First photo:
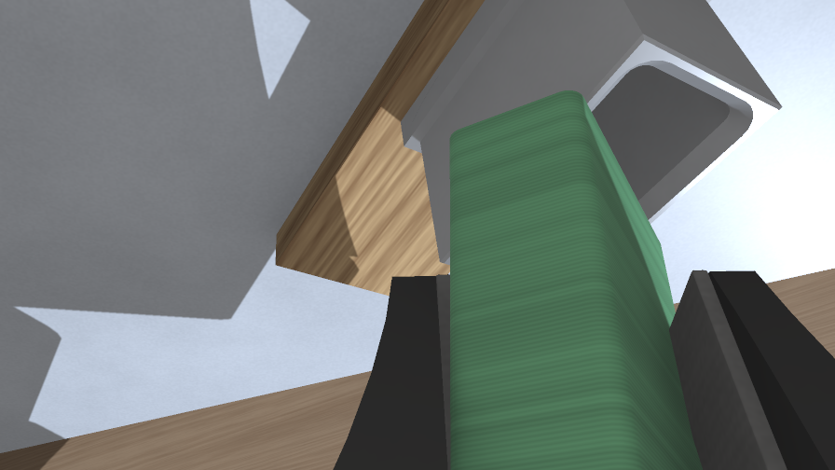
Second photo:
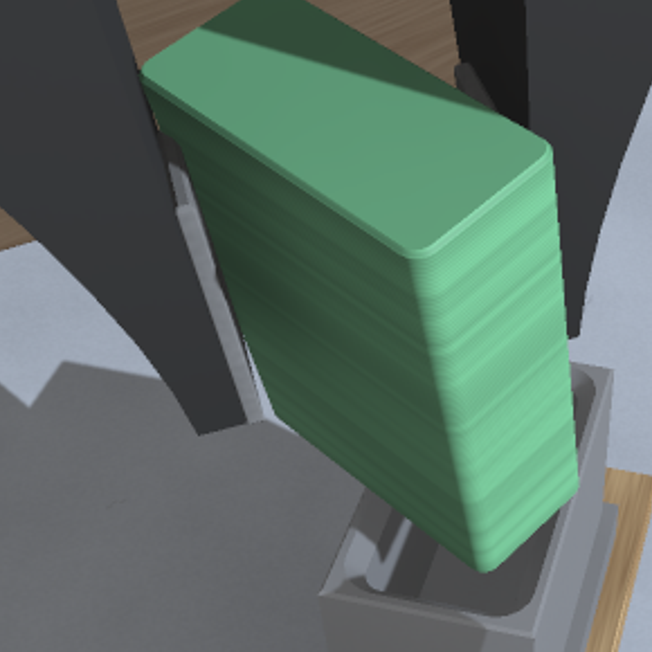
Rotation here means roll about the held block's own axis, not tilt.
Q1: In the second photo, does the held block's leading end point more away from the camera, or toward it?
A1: away
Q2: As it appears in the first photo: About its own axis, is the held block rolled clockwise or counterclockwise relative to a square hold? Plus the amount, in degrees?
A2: 29° counterclockwise
